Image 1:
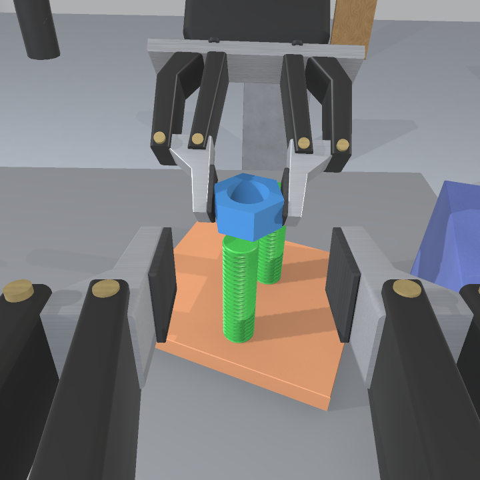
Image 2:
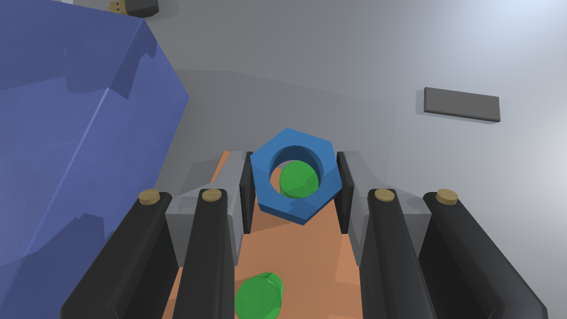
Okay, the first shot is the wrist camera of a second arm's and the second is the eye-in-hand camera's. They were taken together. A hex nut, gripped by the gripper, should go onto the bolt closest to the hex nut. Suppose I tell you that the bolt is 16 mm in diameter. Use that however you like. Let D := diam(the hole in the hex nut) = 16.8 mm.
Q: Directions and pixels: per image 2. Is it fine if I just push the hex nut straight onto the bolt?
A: Not yet. Move the hex nut 2.4 mm right and 3.5 mm toward the top of the picture. Then push it straight on.
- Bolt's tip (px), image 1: x=240, y=240
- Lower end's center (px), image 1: x=247, y=219
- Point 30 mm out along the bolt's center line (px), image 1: x=242, y=178
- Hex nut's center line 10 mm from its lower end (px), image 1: x=248, y=199
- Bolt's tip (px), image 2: x=299, y=179
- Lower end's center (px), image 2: x=294, y=182
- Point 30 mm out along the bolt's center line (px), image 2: x=304, y=151
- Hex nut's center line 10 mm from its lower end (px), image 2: x=295, y=174
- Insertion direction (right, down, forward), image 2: [0.00, 0.32, 0.95]
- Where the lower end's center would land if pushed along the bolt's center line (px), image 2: x=293, y=188
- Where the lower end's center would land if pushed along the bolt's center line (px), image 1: x=246, y=235
